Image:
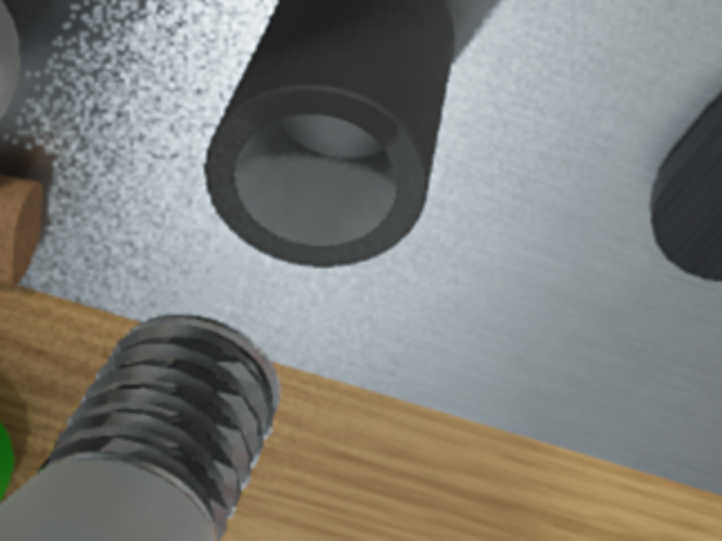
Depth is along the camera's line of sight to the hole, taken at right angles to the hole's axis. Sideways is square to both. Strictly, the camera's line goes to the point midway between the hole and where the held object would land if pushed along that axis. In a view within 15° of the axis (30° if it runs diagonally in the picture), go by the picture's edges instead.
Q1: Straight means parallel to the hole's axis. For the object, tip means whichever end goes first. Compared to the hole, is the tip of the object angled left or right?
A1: Right.
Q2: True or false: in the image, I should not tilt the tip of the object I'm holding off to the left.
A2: False
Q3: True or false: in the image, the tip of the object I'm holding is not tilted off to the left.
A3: True
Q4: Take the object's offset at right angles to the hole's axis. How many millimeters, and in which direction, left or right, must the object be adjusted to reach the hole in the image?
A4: 4.6 mm, right
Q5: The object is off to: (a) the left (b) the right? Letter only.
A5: a
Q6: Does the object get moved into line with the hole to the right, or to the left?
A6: right
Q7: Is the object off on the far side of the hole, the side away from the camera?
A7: Yes
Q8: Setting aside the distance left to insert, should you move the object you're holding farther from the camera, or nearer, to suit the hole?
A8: Nearer
